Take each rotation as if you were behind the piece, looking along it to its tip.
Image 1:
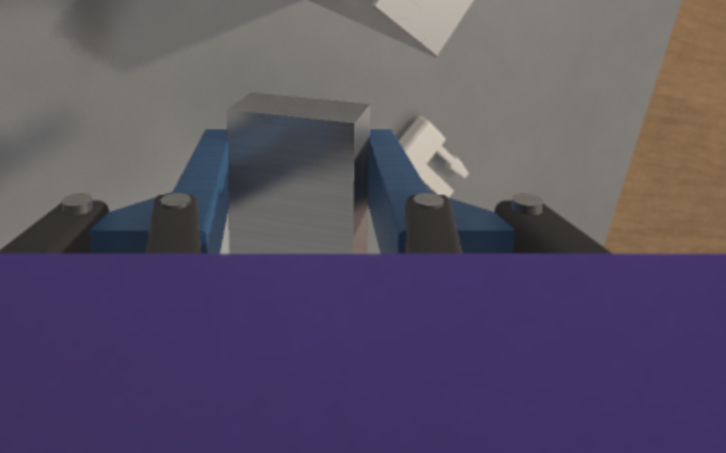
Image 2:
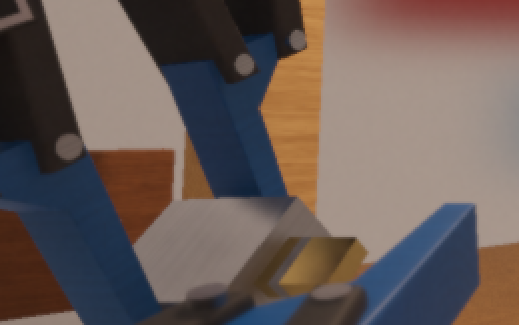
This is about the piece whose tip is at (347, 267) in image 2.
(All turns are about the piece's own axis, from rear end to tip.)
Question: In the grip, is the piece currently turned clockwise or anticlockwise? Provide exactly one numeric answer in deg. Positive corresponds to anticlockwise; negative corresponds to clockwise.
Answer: -19
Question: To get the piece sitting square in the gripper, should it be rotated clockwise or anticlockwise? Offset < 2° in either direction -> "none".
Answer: anticlockwise
